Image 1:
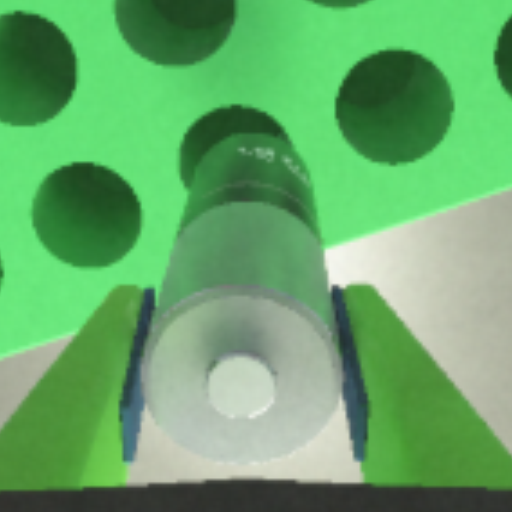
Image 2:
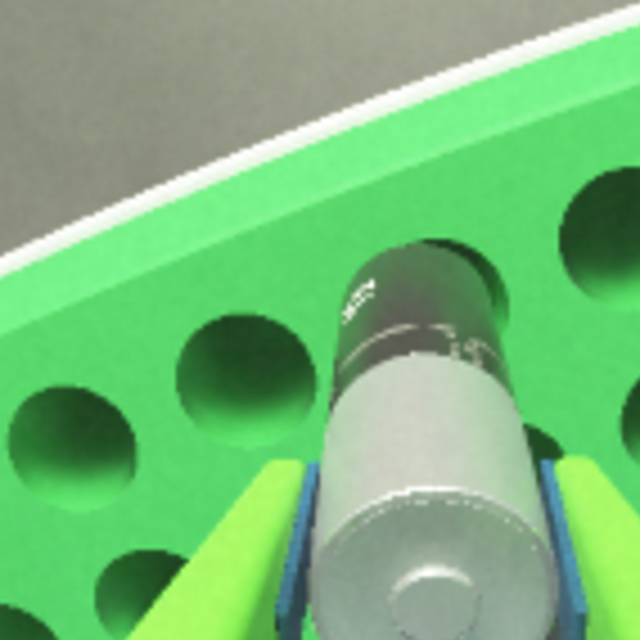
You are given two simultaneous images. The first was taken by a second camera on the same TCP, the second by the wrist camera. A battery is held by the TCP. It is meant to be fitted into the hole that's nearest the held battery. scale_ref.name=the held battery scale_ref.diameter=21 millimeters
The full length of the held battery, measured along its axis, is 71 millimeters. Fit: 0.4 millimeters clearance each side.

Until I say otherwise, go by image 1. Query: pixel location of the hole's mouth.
x=236, y=162

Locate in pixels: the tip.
x=252, y=191

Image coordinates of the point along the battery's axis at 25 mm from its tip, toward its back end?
x=249, y=237

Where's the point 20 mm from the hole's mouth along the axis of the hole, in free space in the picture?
x=232, y=197

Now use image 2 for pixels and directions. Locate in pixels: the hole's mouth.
x=435, y=310

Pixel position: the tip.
x=416, y=316

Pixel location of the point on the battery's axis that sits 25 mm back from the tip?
x=421, y=386

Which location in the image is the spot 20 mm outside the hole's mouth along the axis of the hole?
x=442, y=354

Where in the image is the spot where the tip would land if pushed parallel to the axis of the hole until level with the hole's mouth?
x=414, y=296

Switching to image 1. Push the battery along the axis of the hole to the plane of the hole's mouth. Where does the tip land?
x=253, y=174

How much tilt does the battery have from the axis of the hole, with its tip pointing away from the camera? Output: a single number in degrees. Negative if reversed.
2

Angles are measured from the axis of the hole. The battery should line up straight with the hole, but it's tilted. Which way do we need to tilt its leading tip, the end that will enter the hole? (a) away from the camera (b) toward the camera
b

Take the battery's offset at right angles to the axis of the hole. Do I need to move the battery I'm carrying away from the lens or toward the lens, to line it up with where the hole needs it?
I need to move it toward the lens.

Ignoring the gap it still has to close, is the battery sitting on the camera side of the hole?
No

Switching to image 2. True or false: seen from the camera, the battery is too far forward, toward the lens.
True

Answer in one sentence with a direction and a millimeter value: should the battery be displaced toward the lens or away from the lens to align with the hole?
It should be displaced 2.5 mm away from the lens.

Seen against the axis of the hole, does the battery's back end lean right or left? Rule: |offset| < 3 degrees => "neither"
neither
